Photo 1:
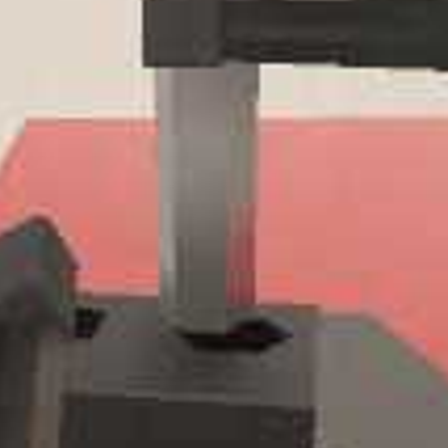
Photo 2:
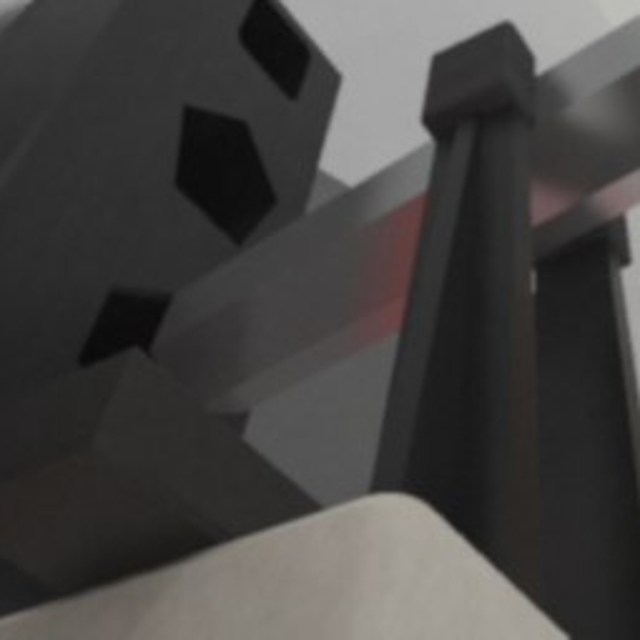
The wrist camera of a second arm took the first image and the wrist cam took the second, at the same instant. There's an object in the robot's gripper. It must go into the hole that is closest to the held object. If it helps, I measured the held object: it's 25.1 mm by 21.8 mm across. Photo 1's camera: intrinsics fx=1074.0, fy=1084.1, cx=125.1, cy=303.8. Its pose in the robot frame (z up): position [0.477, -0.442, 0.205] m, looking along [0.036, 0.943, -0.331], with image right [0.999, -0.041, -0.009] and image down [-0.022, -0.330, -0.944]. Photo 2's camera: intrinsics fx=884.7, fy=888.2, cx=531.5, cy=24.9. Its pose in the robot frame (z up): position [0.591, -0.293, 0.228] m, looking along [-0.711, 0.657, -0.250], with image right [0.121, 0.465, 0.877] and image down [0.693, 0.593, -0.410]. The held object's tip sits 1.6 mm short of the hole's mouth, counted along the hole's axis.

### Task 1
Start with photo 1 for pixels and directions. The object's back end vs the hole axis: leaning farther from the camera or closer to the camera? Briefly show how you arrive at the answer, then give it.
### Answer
If it were straight, the object would be seen about 70° from end-on
It's seen about 63° from end-on
Its back end leans 70 - 63 = 7° closer to the camera, so its tip points farther from the camera
Final answer: Closer
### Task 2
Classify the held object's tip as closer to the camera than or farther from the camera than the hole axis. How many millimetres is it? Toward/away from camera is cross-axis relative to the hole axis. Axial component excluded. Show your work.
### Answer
Photo 1: tip at [206, 312], hole at [233, 333]
Photo 2: tip at [207, 353], hole at [149, 362]
Let g be the gap along the axis, d the offset away from photo 1's camera, and s the offset to the right in photo 1
s ≈ -7.0 mm
In photo 1 it looks 5.3 mm out along the axis: 0.93 g + 0.36 d = 5.3
In photo 2 it looks 2.4 mm across the axis (down is positive): 0.69 d + 0.72 s = 2.4
Solving: g = 1.5 mm, d = 10.8 mm
Final answer: Farther, 10.8 mm
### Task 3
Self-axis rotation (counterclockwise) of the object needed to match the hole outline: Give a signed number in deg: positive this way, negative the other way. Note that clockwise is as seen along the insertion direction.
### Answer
+2
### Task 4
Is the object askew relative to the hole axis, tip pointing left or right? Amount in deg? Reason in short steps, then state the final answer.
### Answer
Tip at [206, 312]
50 mm back along its center line: [205, 126]
If it were straight, that would be at [209, 120]
The difference has a component of 3.6 px left
At about 4.1 px/mm, that's 3.6 / 4.1 = 0.9 mm
Its back end leans asin(0.9 / 50) = 1° that way, so its tip points right
Final answer: Right, 1 deg
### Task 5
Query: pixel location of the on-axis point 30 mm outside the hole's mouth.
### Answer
[236, 217]
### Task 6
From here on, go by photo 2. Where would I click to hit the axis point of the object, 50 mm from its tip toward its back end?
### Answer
[414, 236]
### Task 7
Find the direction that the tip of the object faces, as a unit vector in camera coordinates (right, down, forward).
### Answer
[-0.81, 0.50, 0.31]
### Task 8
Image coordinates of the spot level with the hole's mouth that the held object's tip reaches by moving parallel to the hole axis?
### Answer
[201, 355]
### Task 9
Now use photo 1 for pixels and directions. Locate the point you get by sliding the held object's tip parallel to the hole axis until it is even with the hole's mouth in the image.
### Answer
[206, 317]
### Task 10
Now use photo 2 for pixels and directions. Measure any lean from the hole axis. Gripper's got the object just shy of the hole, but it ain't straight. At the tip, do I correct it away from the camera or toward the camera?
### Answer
Toward
